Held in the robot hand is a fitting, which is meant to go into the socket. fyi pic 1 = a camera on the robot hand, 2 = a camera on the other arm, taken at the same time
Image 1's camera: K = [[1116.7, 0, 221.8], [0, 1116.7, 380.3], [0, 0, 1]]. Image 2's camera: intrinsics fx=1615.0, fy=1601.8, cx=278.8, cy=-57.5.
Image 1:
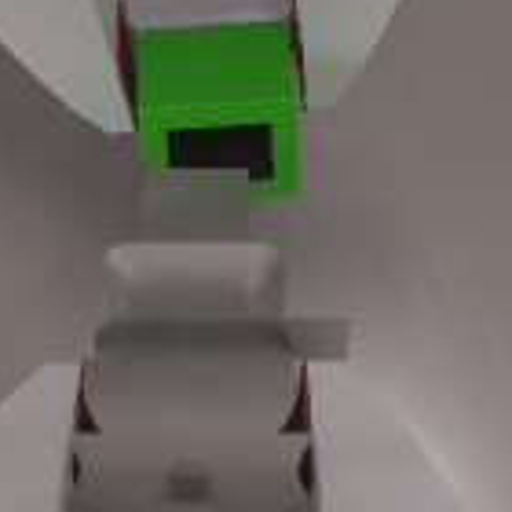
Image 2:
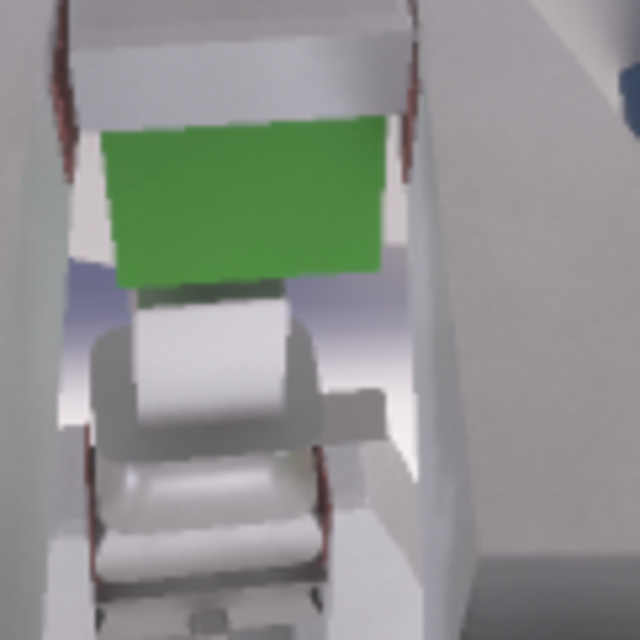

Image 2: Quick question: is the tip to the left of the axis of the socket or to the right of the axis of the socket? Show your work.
Tip at [207, 265], socket at [244, 204]
Gap along the axis ≈ 9.0 mm
Pushed straight in, it lands at [203, 208]
Its miss has a component of 40.6 px to the left
Scale that way ≈ 10.3 px/mm
Offset = 40.6 / 10.3 = 3.9 mm
Final answer: Left

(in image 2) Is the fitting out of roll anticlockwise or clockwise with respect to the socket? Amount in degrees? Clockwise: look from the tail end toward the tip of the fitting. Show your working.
Across its tip, its midline runs from [134, 271] to [279, 260]
Matched to the socket, that would run from [134, 268] to [279, 263]
So it's rolled about 3° clockwise
Final answer: 3° clockwise

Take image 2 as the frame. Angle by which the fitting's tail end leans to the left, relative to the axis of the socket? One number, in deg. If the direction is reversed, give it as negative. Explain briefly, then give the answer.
Tip at [207, 265]
50 mm back along its center line: [203, 524]
If it were straight, that would be at [223, 523]
The difference has a component of 19.8 px to the left
At about 8.29 px/mm, that's 19.8 / 8.29 = 2.4 mm
Its tail end leans asin(2.4 / 50) = 3° that way, so its tip points to the right
Final answer: +3

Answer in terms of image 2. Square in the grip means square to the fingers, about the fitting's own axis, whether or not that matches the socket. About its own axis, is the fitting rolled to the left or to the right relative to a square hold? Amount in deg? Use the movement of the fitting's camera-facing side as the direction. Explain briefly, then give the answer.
Across its tip, its midline runs from [134, 271] to [279, 260]
Square in the fingers, that would run from [134, 271] to [279, 260]
So it's rolled about 0°
Final answer: 0°

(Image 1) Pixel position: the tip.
[197, 192]

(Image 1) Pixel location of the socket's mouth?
[220, 155]

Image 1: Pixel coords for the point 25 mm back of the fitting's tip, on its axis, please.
[194, 310]

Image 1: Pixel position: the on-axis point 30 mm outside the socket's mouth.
[230, 287]

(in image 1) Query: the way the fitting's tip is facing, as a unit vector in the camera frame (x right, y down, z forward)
[0.00, -0.75, 0.66]

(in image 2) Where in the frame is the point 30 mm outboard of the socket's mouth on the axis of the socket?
[250, 382]

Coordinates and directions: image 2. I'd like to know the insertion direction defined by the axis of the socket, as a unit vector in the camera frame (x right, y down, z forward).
[-0.01, -0.76, -0.65]

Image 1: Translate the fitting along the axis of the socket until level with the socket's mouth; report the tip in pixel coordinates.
[195, 156]

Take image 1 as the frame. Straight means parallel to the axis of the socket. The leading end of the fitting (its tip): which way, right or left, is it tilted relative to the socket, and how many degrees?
Right, 3°

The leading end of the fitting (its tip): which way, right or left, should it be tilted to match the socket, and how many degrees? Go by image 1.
Left, 3°

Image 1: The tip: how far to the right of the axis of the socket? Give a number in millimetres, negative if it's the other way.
-3.9

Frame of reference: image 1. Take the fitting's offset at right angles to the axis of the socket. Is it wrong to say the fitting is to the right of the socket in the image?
Yes
